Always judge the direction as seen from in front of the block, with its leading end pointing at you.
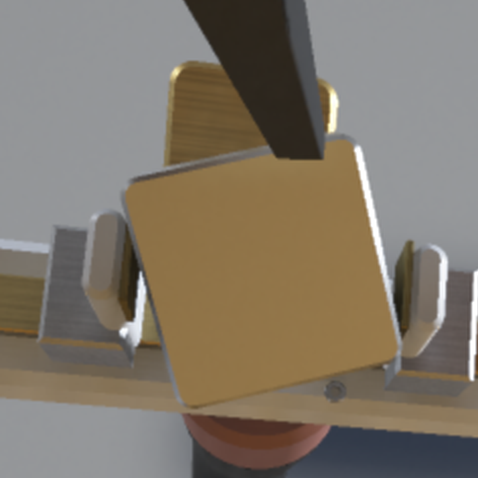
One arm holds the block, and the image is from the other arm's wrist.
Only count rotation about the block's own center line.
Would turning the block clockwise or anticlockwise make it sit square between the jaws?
clockwise

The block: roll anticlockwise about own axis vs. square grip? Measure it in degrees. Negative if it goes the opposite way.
19
